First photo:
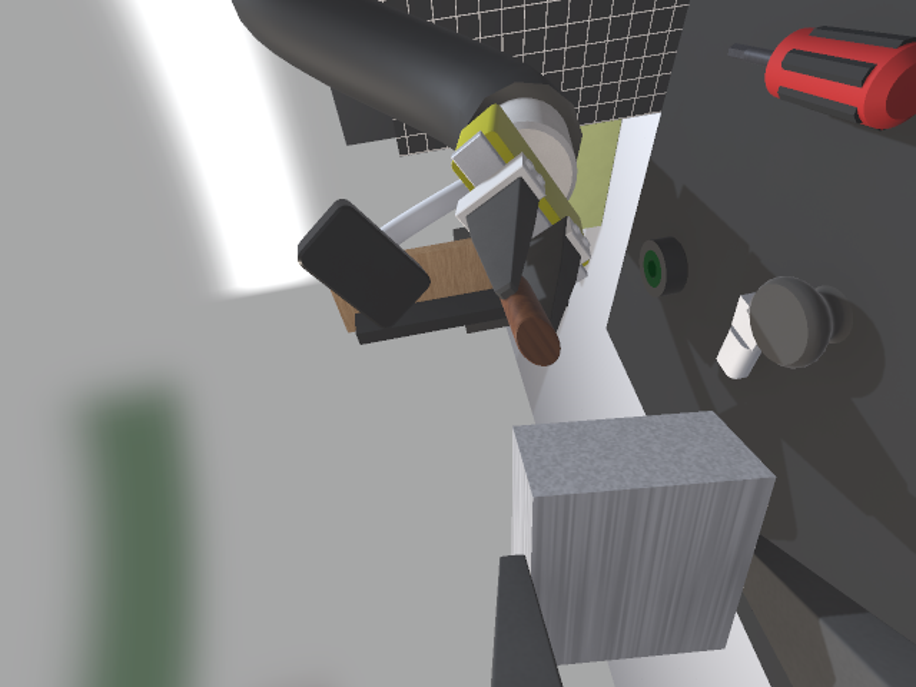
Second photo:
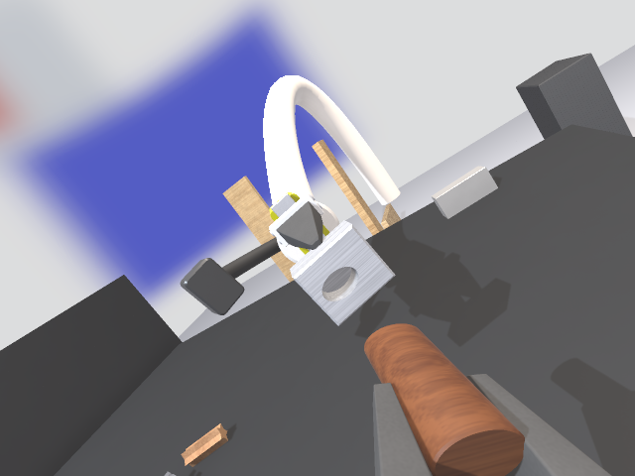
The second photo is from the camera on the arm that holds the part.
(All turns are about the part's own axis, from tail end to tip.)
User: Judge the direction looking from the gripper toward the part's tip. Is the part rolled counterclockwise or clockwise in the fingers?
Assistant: counterclockwise
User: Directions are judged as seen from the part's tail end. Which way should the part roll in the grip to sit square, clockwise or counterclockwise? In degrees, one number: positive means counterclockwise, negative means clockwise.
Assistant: -6
